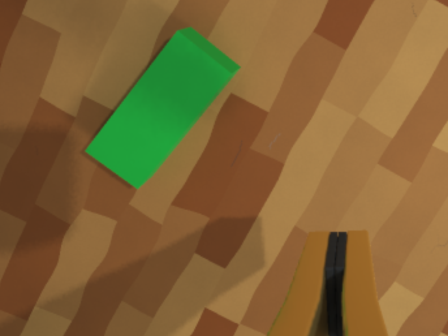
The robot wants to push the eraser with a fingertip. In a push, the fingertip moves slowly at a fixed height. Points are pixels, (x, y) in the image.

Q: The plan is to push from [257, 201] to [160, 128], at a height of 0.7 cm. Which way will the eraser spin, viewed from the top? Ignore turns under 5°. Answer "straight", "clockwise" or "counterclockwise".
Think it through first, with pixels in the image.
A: In the image, it goes mostly left.
The center of mass is at [164, 108].
The push's line passes below the center of mass.
Pushing left, below the center of mass, turns it clockwise.
Answer: clockwise
